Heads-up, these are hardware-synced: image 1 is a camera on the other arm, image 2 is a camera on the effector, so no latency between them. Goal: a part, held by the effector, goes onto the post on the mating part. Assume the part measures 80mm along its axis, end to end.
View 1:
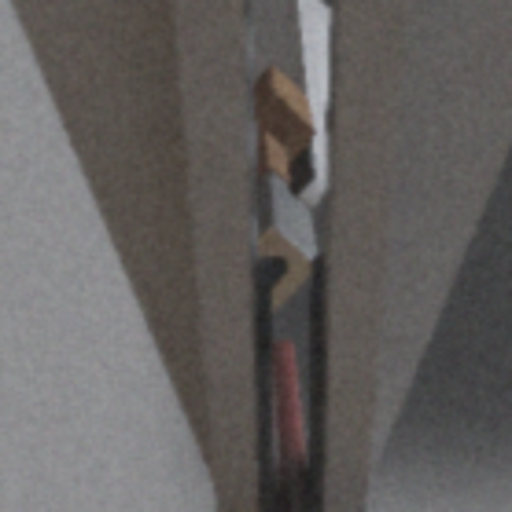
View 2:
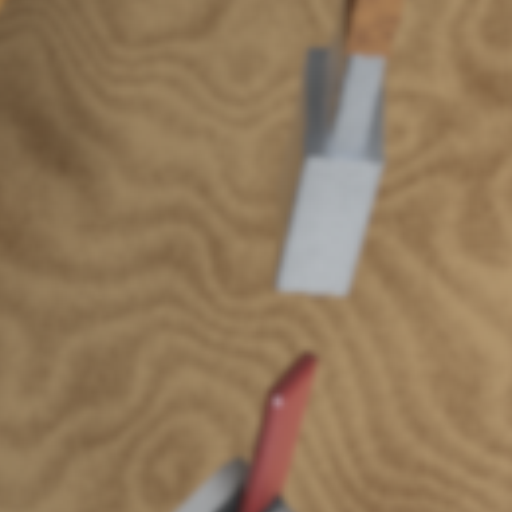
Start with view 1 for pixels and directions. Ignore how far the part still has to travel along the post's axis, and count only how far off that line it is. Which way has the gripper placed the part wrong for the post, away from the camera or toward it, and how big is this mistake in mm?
Toward the camera, 1.0 mm.
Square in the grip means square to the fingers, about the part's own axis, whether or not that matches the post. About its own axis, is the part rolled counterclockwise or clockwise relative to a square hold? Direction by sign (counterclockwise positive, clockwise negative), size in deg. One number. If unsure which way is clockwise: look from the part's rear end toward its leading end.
1
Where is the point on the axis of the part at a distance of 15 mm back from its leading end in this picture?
(258, 243)
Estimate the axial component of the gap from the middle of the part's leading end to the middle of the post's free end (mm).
24.9
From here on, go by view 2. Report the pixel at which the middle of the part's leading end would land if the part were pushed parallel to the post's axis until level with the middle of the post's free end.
(279, 372)
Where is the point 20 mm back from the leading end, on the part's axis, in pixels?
(343, 109)
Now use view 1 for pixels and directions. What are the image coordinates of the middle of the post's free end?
(278, 372)
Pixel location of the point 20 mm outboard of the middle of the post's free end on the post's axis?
(273, 305)
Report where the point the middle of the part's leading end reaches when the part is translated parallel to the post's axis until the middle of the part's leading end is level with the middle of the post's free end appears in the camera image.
(266, 364)
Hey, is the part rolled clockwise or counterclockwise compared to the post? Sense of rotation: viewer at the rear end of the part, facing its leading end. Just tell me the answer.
counterclockwise
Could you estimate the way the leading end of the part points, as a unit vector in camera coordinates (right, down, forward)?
[0.04, 0.45, -0.89]
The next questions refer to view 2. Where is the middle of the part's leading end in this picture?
(312, 237)
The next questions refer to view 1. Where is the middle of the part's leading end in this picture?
(260, 283)
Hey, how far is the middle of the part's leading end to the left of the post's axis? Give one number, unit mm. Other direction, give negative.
1.2
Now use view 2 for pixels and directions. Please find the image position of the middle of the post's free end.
(293, 374)
